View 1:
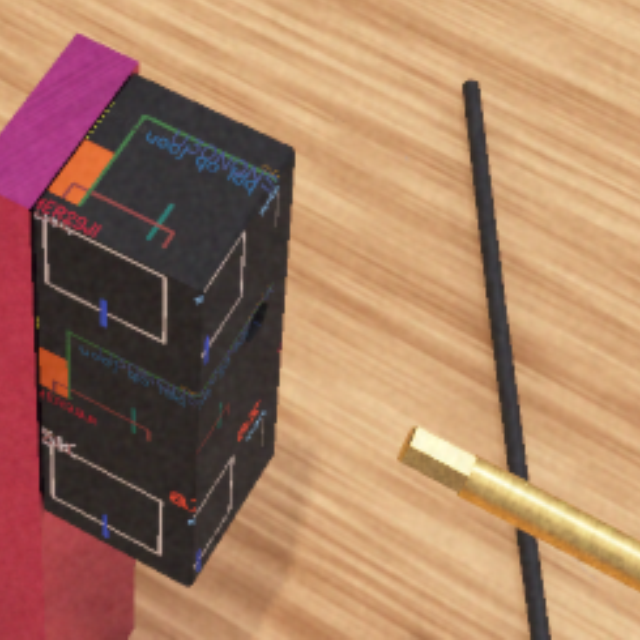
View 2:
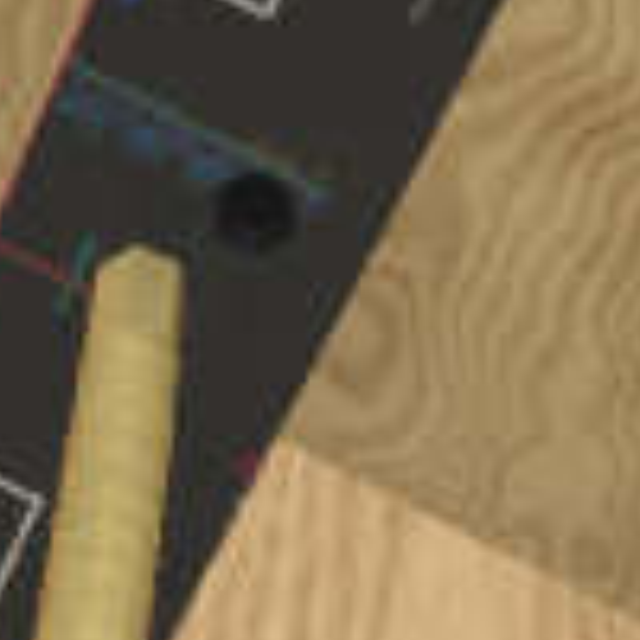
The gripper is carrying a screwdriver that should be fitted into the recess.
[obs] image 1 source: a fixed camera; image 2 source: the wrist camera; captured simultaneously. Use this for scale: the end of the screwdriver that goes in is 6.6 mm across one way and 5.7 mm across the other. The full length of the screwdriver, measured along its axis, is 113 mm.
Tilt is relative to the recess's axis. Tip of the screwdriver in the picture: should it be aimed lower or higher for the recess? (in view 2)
lower
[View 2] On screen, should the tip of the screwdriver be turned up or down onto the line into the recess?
down
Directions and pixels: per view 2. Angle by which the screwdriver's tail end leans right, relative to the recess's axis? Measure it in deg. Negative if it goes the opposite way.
0
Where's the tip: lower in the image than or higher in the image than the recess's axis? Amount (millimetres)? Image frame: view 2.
Higher, 2 mm
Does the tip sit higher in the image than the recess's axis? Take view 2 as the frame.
Yes
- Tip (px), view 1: (405, 443)
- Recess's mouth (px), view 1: (256, 322)
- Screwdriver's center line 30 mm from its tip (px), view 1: (589, 539)
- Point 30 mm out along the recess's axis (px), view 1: (434, 410)
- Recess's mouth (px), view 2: (253, 213)
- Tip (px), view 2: (142, 283)
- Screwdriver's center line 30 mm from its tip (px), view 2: (102, 556)
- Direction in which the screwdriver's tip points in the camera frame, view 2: [0.05, -0.74, 0.67]
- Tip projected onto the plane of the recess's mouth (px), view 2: (175, 184)
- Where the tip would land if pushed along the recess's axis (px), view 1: (235, 356)
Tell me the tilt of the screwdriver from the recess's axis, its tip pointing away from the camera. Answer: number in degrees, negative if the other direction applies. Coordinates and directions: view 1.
-17
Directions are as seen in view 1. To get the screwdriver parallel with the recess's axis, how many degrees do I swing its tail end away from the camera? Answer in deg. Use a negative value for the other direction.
-17
